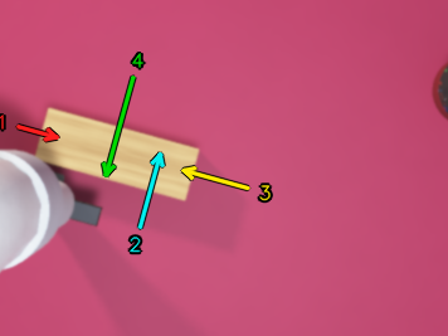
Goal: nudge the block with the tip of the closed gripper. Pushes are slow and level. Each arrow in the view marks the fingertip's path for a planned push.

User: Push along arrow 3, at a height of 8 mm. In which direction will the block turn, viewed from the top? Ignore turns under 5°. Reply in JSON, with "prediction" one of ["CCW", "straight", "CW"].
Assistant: {"prediction": "straight"}
